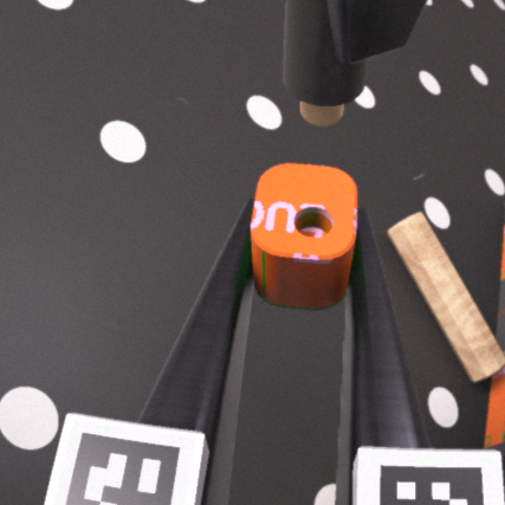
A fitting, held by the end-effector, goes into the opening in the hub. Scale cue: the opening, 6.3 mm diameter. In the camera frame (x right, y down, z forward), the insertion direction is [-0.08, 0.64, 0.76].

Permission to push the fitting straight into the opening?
Yes. It's lined up and straight, so guide it straight in.

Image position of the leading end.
[321, 112]

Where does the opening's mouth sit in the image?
[313, 221]

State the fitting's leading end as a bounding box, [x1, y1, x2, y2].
[300, 97, 342, 126]

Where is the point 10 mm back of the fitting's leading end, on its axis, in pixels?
[326, 52]

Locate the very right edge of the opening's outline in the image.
[333, 222]

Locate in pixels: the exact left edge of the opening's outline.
[294, 219]

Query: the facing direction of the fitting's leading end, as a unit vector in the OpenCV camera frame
[-0.08, 0.64, 0.77]

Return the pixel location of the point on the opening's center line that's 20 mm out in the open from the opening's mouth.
[320, 130]

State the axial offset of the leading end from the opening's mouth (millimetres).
23.3 mm

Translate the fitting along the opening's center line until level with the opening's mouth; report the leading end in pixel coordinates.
[313, 220]

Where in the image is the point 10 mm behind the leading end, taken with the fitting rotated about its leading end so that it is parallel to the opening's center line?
[326, 51]

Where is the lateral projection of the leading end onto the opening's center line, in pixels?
[322, 112]

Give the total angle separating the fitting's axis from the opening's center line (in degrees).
1°
